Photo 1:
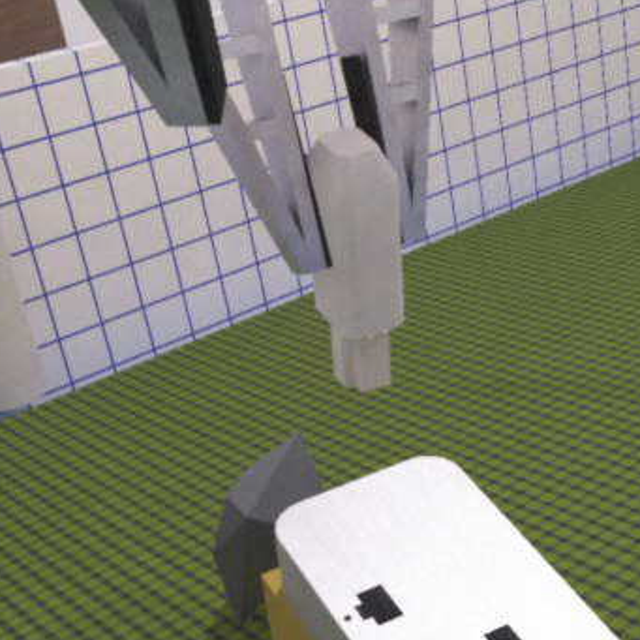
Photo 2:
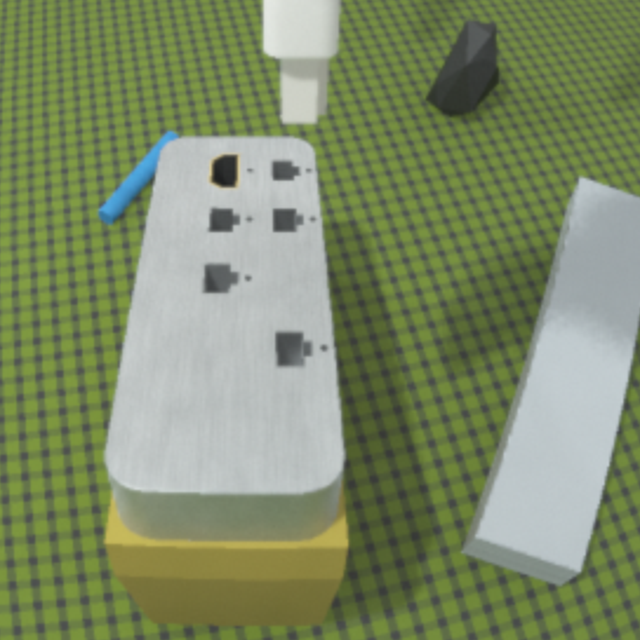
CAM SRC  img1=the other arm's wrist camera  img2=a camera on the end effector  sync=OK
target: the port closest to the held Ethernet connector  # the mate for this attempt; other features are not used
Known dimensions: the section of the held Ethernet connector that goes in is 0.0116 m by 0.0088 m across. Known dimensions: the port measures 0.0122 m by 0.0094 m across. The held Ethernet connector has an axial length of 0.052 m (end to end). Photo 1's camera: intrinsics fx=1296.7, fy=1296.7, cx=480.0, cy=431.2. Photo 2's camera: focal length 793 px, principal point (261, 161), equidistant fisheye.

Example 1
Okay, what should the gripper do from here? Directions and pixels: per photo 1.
It's lined up and straight, so push it straight in.
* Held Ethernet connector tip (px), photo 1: (363, 374)
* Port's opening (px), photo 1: (379, 604)
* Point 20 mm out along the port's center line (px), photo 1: (375, 544)
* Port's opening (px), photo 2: (290, 348)
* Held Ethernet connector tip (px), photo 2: (297, 109)
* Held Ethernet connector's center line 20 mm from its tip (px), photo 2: (300, 17)
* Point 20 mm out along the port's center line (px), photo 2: (292, 290)
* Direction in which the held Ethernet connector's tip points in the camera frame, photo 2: [0.00, 0.84, 0.54]
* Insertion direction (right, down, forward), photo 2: [0.00, 0.84, 0.54]
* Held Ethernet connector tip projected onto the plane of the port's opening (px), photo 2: (290, 349)
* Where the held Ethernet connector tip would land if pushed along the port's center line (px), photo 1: (379, 604)
